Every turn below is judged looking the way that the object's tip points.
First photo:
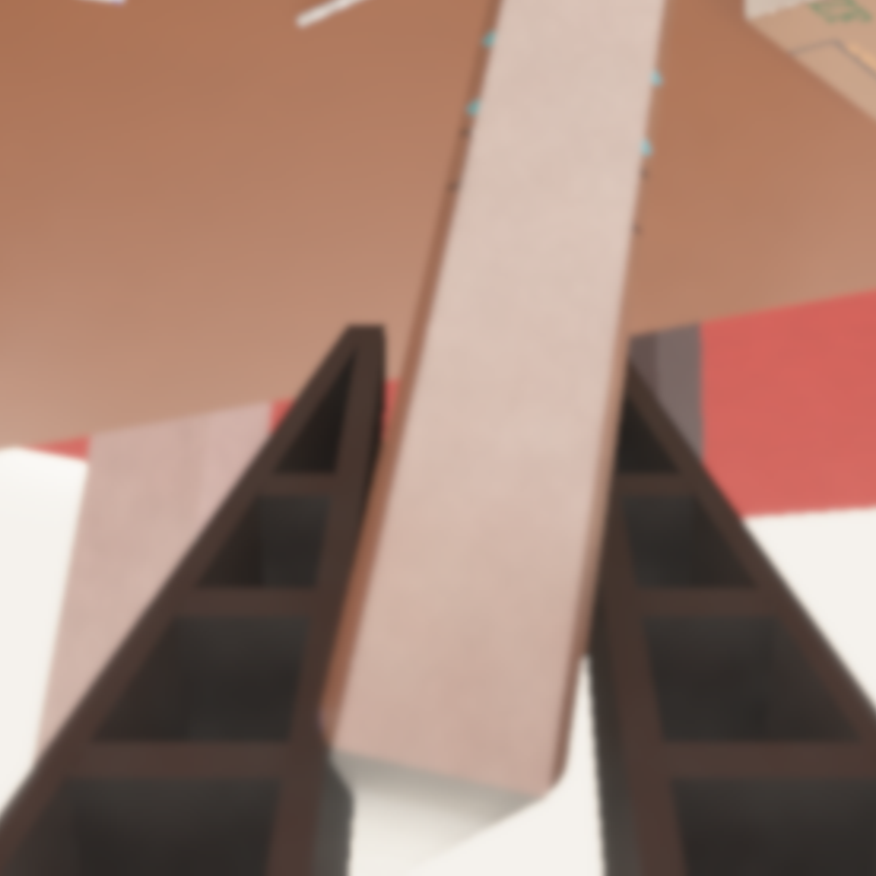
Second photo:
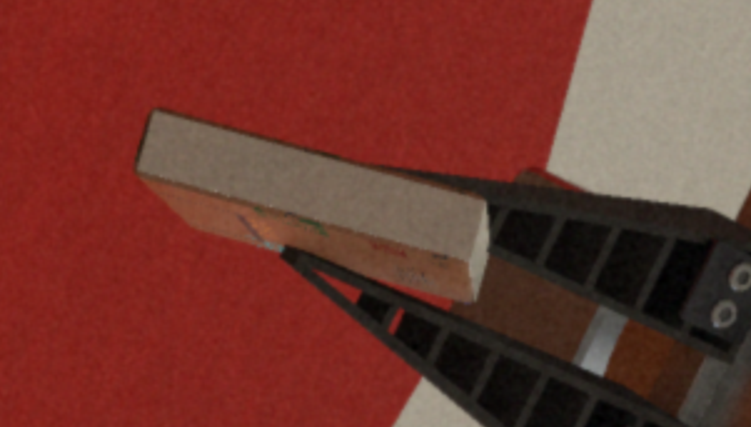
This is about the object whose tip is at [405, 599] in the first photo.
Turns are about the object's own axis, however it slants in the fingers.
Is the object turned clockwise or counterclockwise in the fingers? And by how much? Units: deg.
11.2° clockwise
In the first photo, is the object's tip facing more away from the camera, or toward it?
away
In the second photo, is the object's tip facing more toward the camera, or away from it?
toward
